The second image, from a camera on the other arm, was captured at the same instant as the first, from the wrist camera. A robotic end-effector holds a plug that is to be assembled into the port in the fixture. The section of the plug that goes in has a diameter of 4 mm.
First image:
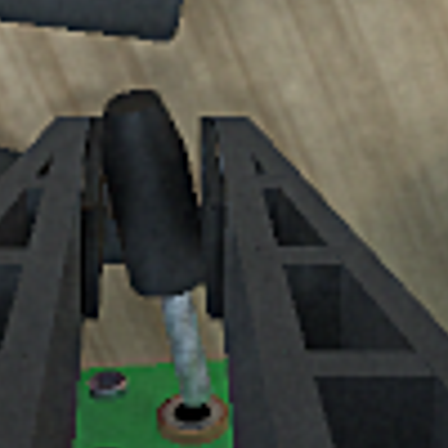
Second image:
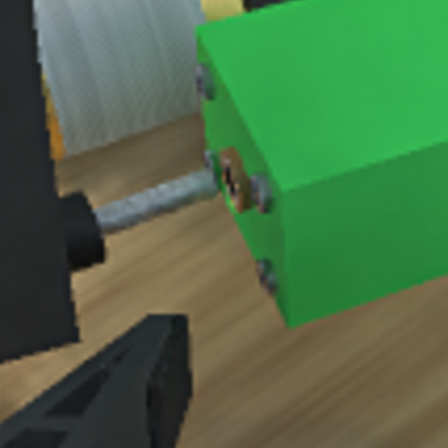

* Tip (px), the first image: [198, 399]
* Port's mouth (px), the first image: [192, 412]
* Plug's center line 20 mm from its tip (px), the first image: [167, 260]
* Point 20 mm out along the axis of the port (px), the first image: [180, 267]
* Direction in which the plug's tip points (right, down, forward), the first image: [0.20, 0.93, 0.30]
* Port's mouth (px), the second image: [230, 181]
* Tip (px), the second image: [215, 180]
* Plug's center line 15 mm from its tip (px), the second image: [113, 218]
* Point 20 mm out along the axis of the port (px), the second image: [88, 224]
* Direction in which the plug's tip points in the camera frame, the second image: [0.86, -0.33, 0.39]
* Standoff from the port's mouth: 1.8 mm
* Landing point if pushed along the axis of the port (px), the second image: [228, 177]
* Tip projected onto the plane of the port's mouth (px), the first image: [199, 411]
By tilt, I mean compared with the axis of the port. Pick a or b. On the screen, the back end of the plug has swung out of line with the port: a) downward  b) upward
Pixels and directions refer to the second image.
a
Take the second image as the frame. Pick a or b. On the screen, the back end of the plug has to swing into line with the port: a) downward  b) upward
b
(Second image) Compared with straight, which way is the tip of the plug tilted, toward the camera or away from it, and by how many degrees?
Away from the camera, 7°
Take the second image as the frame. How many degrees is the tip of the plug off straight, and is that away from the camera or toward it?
7°, away from the camera
